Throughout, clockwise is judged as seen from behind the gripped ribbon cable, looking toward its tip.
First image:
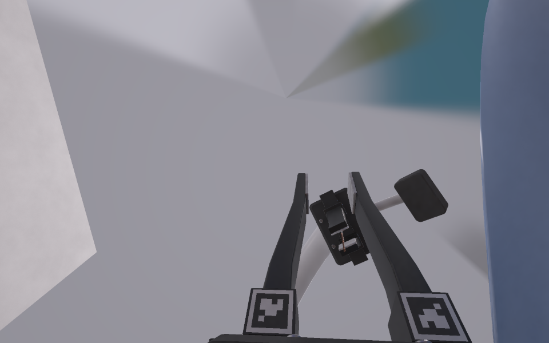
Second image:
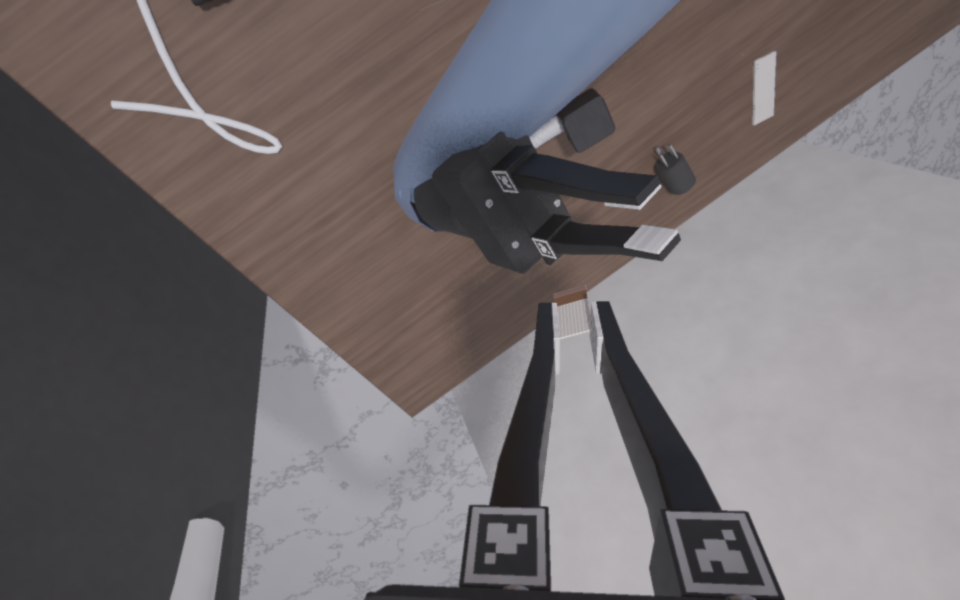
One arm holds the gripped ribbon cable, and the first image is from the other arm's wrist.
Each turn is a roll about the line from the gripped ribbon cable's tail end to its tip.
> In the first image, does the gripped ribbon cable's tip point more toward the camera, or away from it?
Toward
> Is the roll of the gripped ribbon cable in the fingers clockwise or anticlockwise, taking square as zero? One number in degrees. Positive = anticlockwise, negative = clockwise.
18
